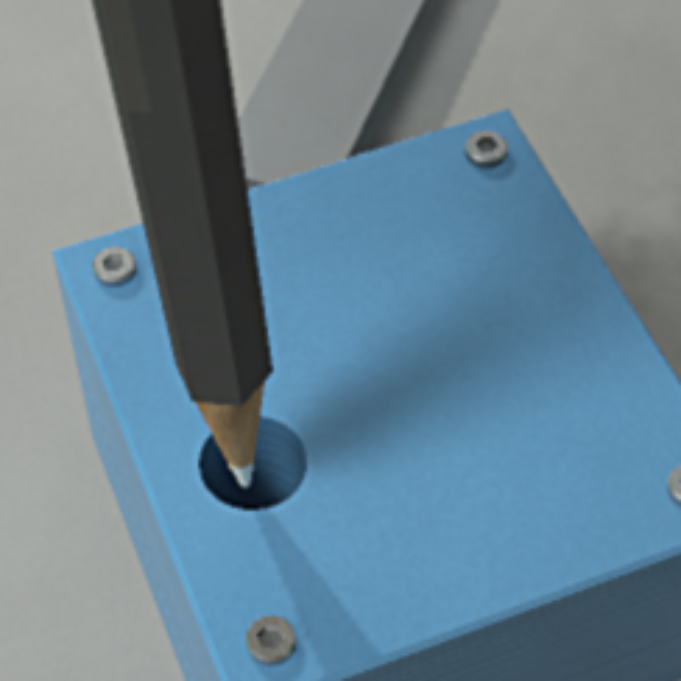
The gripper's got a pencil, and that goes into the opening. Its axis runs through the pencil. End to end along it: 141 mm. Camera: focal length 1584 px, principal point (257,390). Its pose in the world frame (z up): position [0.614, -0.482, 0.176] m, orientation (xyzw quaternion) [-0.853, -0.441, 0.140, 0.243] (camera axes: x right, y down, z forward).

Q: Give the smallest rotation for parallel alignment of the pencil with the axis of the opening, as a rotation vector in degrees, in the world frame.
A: [-2, 3, 0]

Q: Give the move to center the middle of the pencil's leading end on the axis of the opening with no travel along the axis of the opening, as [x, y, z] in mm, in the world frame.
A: [-1.5, 2.0, 0.0]

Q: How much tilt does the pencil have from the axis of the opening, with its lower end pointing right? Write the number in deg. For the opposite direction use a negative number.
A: 3.5

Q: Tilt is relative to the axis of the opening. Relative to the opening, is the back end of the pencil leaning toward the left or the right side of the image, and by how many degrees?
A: Toward the left side, 3.5 degrees

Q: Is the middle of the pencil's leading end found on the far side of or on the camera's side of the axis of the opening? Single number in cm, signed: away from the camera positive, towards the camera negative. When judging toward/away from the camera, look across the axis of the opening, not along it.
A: -0.2

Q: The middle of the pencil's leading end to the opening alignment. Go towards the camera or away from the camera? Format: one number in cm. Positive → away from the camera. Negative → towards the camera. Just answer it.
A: 0.2

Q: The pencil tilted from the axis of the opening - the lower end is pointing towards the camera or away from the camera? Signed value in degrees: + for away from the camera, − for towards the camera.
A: -1.2

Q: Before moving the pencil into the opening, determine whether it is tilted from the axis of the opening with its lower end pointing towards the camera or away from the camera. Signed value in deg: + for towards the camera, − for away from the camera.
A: 1.2

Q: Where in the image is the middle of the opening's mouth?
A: (252,462)

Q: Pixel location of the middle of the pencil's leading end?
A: (245,482)

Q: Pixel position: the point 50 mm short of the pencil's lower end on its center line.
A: (180,132)

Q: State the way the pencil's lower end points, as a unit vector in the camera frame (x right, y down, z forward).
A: [0.09, 0.55, 0.83]

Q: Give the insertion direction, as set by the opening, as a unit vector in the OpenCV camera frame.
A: [0.02, 0.54, 0.84]

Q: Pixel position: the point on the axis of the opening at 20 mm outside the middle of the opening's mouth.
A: (246,349)

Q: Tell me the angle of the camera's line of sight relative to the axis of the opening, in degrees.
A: 29.9°

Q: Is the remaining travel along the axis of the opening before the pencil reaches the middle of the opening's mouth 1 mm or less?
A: yes

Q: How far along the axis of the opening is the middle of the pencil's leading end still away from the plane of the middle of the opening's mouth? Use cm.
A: 0.0 cm

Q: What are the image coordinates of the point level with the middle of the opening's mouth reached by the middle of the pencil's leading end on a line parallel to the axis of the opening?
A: (245,483)

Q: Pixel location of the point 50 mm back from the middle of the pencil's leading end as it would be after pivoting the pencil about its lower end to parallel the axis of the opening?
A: (224,139)
